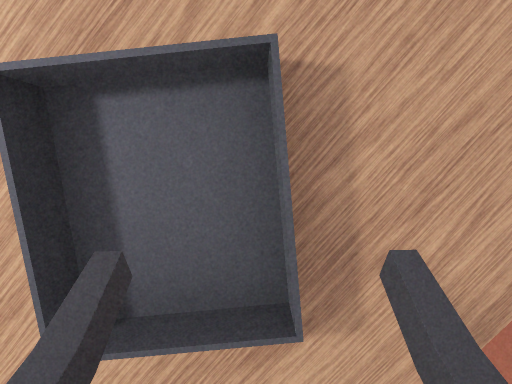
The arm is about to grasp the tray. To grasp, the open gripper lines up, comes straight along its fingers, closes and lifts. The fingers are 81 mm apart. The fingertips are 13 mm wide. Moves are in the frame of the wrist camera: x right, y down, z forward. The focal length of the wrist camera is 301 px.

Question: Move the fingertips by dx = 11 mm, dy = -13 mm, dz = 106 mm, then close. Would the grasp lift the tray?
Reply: Yes
